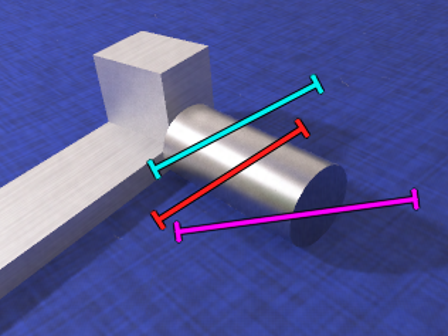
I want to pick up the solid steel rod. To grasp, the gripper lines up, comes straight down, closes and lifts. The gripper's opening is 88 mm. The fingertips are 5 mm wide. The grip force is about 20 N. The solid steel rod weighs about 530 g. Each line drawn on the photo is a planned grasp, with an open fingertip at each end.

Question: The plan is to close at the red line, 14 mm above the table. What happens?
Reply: It's held firmly, and lifts cleanly.
